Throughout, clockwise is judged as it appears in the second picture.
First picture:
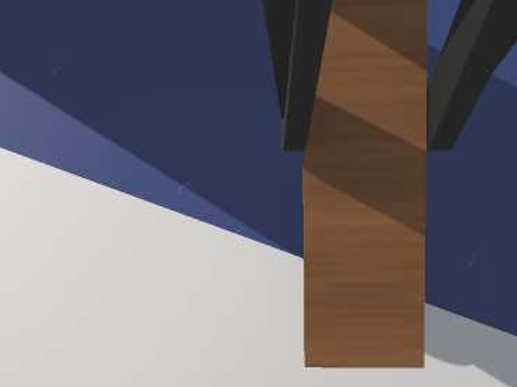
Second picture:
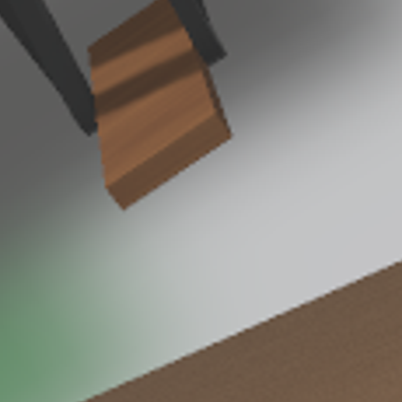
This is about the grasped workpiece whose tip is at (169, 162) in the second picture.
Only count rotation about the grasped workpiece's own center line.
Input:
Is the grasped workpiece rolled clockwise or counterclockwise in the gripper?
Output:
counterclockwise
